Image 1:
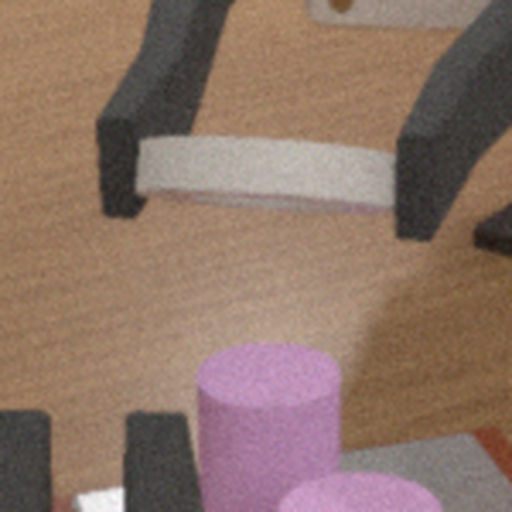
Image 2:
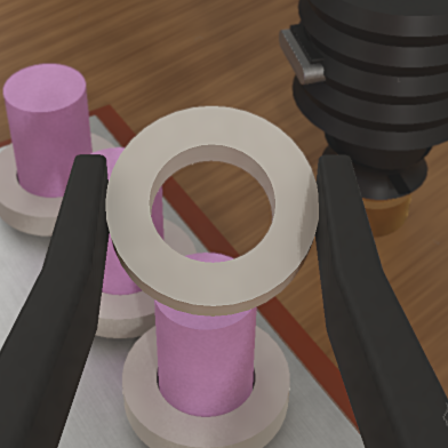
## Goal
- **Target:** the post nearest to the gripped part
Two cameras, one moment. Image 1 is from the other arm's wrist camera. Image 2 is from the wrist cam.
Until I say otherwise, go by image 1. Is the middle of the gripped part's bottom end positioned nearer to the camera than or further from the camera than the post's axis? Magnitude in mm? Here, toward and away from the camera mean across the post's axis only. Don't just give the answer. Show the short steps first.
Image 1: bottom at (266, 203), post at (267, 374)
Image 2: bottom at (211, 216), post at (205, 289)
Let g be the gap along the axis, d the offset away from image 1's camera, and s the offset to the right in image 1
s ≈ 0.0 mm
In image 1 it looks 23.0 mm out along the axis: 0.89 g + 0.46 d = 23.0
In image 2 it looks 12.5 mm out along the axis: 0.67 g - 0.72 d - 0.18 s = 12.5
Solving: g = 23.5 mm, d = 4.5 mm
So: Further, 4.5 mm
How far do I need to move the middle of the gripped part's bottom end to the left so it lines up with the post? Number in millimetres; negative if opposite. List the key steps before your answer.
Bottom at (266, 203), post at (267, 374)
Gap along the axis ≈ 23.5 mm
Pushed straight on, it lands at (268, 359)
Its miss has a component of 0.2 px to the right
Scale that way ≈ 7.2 px/mm
Offset = 0.2 / 7.2 = 0.0 mm
So: 0.0
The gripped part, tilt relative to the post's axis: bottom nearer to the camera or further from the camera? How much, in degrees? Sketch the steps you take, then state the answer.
If it were straight, the gripped part would be seen about 67° from end-on
It's seen about 93° from end-on
Its top leans 93 - 67 = 26° further from the camera, so its bottom points nearer to the camera
So: Nearer, 26 deg
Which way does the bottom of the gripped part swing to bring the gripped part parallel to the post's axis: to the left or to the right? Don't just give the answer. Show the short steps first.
Bottom at (266, 203)
10 mm back along its center line: (273, 127)
If it were straight, that would be at (266, 132)
The difference has a component of 7.2 px to the right
At about 7.59 px/mm, that's 7.2 / 7.59 = 0.9 mm
Its top leans asin(0.9 / 10) = 5° that way, so its bottom points to the left
So: Right
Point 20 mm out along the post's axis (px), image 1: (266, 241)
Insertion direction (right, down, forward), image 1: [0.07, 0.85, 0.52]
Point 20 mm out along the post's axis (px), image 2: (205, 213)
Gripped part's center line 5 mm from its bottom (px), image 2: (212, 206)
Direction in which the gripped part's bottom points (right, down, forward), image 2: [0.01, 0.35, 0.94]
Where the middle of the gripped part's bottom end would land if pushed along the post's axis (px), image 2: (211, 307)
